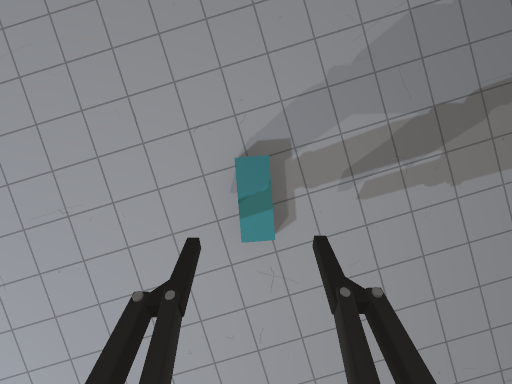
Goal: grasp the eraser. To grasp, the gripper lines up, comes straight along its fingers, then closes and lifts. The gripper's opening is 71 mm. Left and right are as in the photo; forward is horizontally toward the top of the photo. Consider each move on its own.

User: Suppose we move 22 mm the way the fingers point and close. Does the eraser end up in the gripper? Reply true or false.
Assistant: true

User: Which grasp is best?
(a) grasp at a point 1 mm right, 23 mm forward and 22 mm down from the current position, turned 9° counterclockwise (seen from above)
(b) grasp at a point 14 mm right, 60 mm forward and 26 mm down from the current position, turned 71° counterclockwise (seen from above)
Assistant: (a)

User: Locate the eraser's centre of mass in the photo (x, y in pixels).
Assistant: [255, 198]
